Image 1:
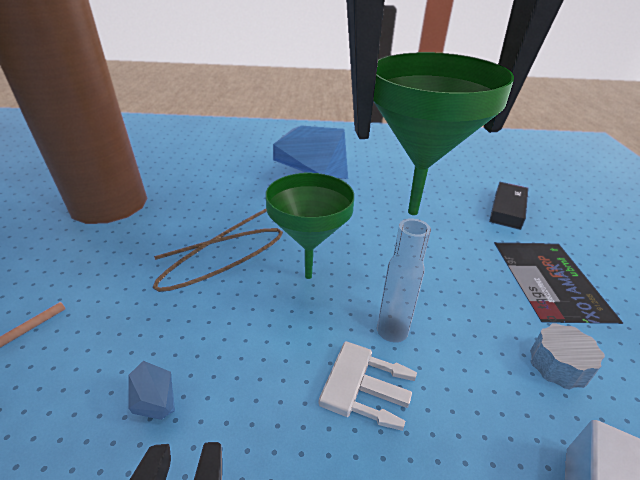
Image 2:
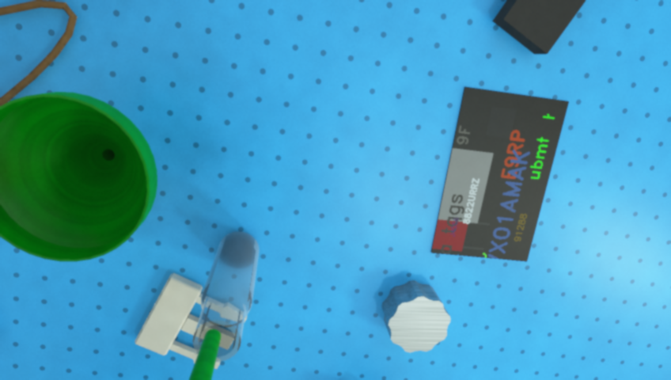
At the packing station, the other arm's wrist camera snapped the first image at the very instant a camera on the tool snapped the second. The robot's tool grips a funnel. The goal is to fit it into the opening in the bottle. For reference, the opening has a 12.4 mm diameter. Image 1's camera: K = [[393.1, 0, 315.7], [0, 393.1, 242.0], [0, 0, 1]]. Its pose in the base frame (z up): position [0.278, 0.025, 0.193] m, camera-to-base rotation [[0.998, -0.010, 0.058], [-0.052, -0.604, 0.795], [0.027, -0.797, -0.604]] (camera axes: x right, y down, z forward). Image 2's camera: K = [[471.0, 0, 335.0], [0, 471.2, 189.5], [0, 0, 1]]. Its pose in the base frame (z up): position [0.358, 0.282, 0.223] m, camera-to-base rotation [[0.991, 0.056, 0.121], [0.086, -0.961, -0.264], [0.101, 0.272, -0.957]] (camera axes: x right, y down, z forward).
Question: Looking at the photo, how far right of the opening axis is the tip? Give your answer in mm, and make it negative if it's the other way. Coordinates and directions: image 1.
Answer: -2.5
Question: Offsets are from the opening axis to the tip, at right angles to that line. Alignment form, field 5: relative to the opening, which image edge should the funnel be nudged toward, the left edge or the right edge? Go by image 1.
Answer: Right edge
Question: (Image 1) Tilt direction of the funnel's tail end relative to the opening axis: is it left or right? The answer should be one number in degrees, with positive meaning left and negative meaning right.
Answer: 1
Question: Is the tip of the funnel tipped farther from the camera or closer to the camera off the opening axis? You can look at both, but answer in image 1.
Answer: Farther
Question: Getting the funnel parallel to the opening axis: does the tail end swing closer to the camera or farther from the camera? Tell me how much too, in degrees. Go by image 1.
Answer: Farther, 3°
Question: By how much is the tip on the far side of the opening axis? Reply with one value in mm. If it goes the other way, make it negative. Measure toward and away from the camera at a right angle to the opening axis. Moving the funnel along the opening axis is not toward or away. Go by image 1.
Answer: 5.0
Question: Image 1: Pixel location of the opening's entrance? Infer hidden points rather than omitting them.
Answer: [414, 227]
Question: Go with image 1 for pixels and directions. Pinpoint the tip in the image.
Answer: [412, 212]
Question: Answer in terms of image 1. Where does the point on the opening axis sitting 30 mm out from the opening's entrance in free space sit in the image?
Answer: [426, 174]
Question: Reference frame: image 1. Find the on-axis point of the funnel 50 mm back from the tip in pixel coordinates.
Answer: [431, 117]
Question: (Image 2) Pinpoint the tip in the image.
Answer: [213, 335]
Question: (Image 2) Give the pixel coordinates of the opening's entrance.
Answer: [217, 341]
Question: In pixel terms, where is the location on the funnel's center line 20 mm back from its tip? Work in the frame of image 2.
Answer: [200, 377]
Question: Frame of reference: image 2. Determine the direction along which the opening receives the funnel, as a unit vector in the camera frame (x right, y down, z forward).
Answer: [-0.10, -0.27, 0.96]
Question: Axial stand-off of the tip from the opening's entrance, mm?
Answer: 5.4 mm
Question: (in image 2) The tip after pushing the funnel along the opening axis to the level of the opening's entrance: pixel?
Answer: [215, 326]
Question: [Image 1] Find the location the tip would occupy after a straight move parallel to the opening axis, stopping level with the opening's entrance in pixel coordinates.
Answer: [411, 221]
